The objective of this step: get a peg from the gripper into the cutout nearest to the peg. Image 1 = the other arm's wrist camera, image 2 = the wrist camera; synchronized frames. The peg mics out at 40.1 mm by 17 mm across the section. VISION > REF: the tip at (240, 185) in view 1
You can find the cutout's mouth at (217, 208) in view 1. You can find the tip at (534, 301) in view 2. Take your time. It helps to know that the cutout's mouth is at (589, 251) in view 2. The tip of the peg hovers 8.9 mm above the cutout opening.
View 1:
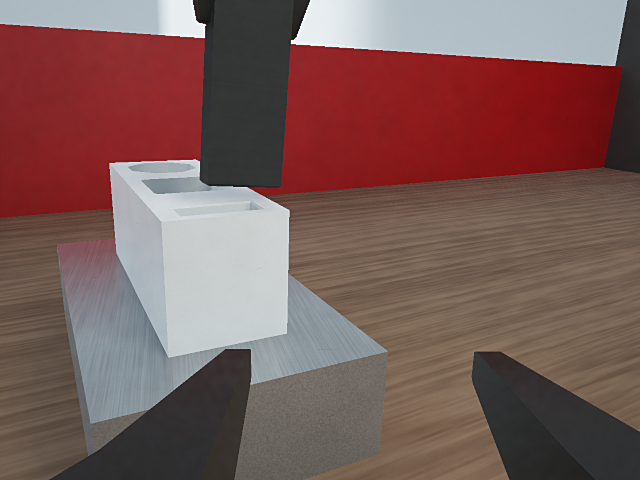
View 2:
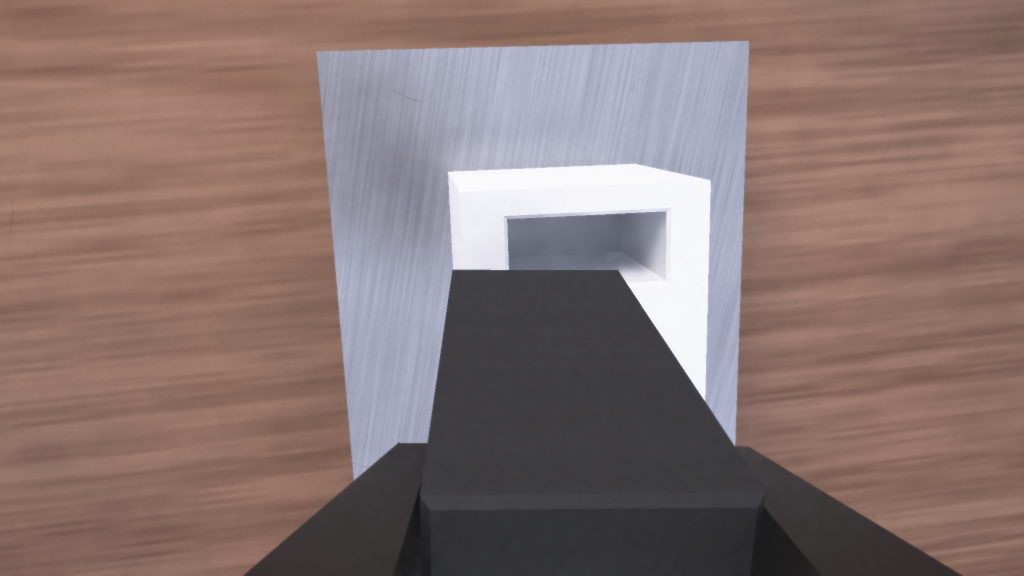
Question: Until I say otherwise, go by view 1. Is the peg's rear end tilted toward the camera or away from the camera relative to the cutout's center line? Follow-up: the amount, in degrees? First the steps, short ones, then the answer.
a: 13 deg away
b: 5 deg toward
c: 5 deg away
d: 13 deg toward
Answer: If it were straight, the peg would be seen about 79° from end-on
It's seen about 84° from end-on
Its rear end leans 84 - 79 = 5° away from the camera, so its tip points toward the camera
So: c
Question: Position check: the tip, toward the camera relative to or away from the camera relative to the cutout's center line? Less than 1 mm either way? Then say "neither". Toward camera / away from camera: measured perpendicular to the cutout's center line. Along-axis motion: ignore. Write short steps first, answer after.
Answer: View 1: tip at (240, 185), cutout at (217, 208)
View 2: tip at (534, 301), cutout at (589, 251)
Let g be the gap along the axis, d the offset away from view 1's camera, and s the offset to the right in view 1
s ≈ 11.8 mm
In view 1 it looks 12.0 mm out along the axis: 0.97 g + 0.24 d - 0.01 s = 12.0
In view 2 it looks 18.0 mm across the axis (down is positive): 0.93 d + 0.37 s = 18.0
Solving: g = 8.9 mm, d = 14.7 mm
So: Away
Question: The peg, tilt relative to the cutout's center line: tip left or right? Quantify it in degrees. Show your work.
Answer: Tip at (240, 185)
50 mm back along its center line: (245, 89)
If it were straight, that would be at (239, 88)
The difference has a component of 6.1 px right
At about 1.97 px/mm, that's 6.1 / 1.97 = 3.1 mm
Its rear end leans asin(3.1 / 50) = 4° that way, so its tip points left
So: Left, 4 deg
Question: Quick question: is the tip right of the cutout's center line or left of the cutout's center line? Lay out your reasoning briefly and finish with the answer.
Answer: Tip at (240, 185), cutout at (217, 208)
Gap along the axis ≈ 8.9 mm
Pushed straight in, it lands at (240, 201)
Its miss has a component of 22.7 px right
Scale that way ≈ 1.93 px/mm
Offset = 22.7 / 1.93 = 11.8 mm
So: Right
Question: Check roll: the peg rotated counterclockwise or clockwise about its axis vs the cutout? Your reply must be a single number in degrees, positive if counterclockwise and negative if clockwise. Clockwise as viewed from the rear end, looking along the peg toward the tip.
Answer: -2
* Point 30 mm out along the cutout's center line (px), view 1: (216, 149)
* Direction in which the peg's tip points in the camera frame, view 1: [-0.08, 0.98, 0.20]
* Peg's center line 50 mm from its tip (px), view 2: (552, 383)
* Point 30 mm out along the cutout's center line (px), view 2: (619, 274)
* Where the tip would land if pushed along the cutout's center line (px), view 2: (529, 293)
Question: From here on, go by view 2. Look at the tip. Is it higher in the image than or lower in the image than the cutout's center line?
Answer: Lower
